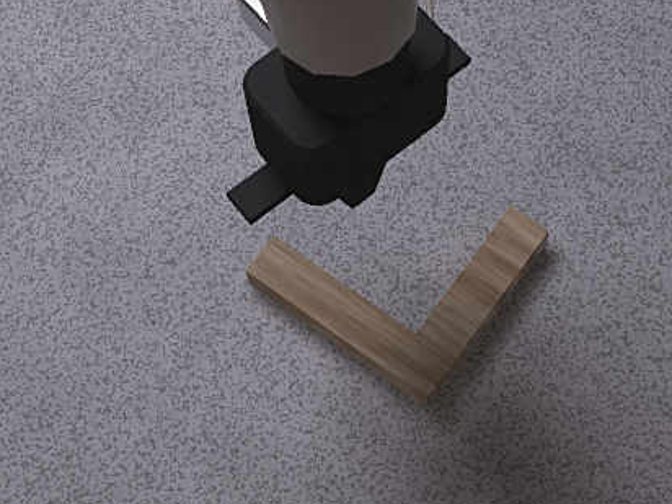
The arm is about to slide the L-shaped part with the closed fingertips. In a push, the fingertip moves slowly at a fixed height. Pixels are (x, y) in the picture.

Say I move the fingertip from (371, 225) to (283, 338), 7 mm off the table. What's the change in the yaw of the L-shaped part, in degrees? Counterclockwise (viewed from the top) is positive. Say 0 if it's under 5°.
33
